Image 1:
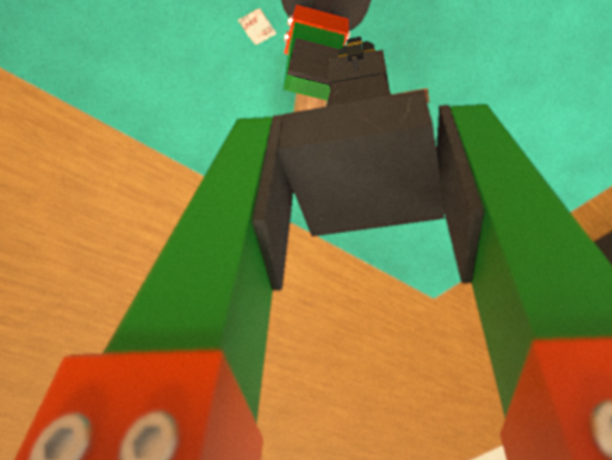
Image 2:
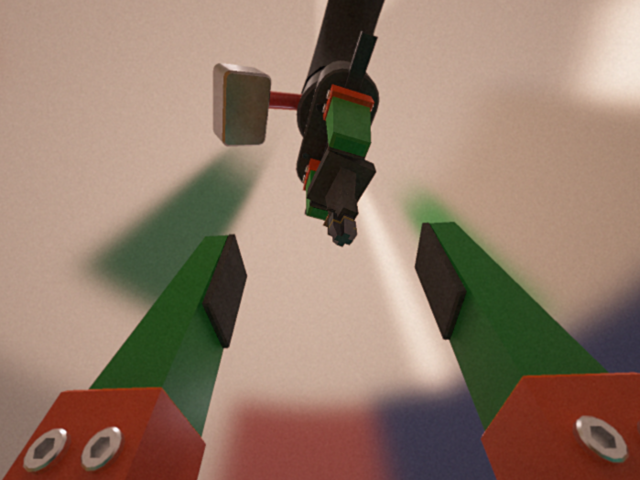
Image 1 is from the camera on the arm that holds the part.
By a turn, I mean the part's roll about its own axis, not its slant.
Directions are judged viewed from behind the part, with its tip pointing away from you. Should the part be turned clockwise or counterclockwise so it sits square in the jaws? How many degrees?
8° clockwise

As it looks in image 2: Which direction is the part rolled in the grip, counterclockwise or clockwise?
Clockwise

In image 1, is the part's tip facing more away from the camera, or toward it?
Away
